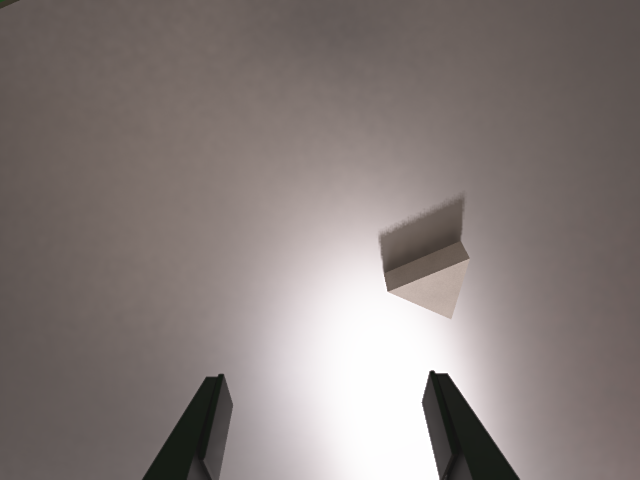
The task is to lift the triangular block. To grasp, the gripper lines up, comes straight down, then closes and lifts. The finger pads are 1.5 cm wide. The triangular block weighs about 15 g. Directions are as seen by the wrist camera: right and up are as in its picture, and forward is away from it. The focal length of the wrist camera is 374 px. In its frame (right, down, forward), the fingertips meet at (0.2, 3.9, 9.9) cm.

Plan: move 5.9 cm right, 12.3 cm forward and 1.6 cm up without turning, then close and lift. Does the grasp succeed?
Yes
